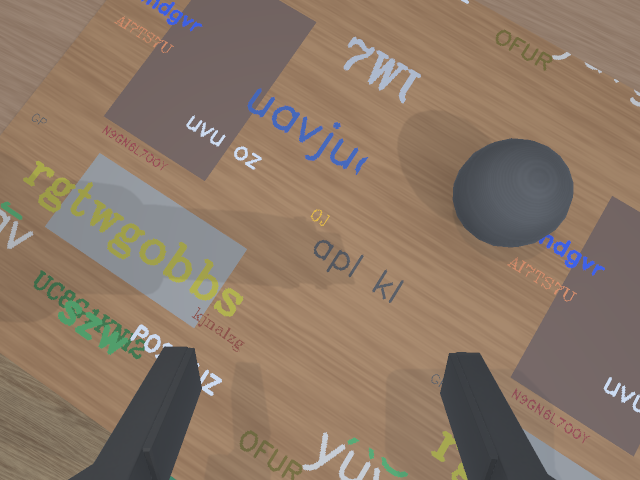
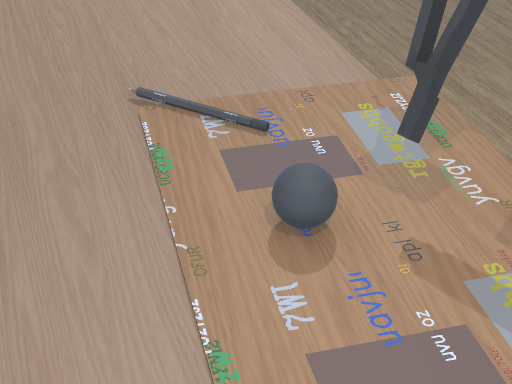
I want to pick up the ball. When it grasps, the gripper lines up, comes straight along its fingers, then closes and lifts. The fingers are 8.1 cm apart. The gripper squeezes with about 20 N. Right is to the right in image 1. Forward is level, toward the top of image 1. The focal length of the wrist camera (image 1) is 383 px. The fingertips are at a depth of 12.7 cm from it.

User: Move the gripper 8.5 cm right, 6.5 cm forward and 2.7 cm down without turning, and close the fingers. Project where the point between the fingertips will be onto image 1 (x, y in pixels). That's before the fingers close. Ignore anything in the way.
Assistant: (522, 198)

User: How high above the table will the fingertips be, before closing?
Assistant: 2.8 cm

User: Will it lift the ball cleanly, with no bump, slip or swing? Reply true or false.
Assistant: true

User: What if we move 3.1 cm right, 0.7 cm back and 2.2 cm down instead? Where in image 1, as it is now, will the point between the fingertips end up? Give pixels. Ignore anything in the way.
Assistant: (401, 376)

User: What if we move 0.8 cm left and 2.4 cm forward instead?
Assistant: (296, 297)

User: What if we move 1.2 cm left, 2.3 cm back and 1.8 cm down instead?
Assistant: (289, 425)

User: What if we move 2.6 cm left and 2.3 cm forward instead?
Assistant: (245, 300)

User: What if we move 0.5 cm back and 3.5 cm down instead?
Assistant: (320, 366)
